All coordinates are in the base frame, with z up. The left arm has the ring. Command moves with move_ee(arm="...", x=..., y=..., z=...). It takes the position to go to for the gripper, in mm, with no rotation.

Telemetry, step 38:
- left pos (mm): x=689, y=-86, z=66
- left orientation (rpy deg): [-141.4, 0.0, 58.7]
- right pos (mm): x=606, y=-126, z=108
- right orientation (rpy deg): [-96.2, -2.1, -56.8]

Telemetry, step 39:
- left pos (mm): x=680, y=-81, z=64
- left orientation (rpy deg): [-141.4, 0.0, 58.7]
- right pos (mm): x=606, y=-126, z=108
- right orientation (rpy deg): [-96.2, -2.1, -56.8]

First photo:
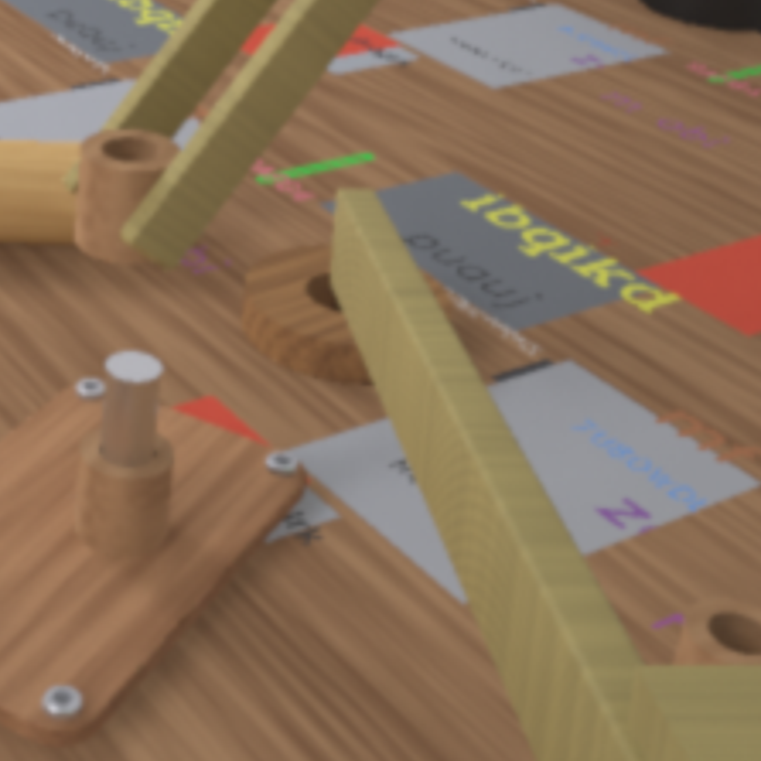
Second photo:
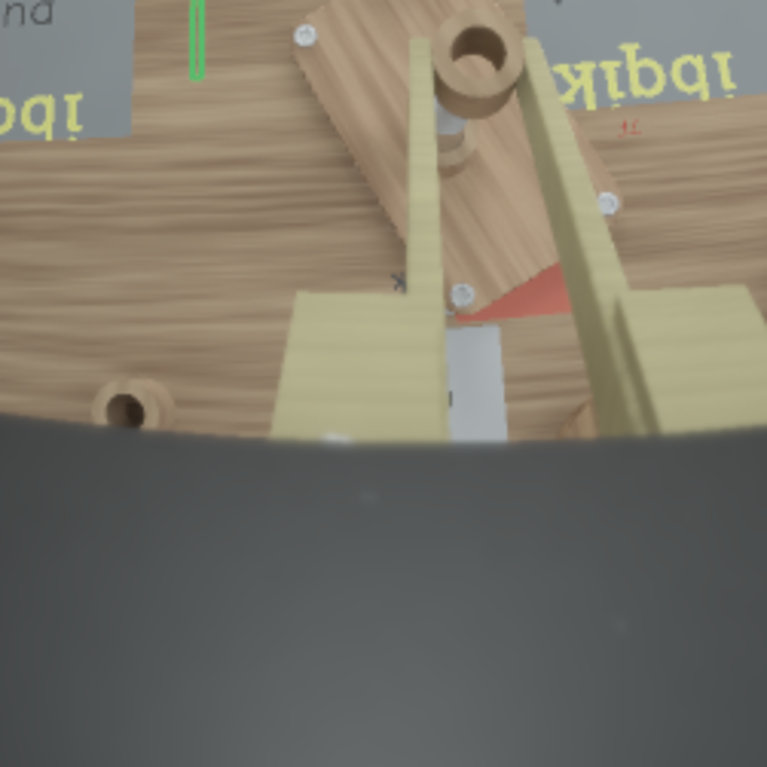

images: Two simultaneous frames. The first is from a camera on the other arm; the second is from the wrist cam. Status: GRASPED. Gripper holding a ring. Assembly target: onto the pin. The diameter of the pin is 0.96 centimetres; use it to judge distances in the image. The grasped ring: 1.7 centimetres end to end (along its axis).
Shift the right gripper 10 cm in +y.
move_ee(arm="right", x=606, y=-26, z=108)
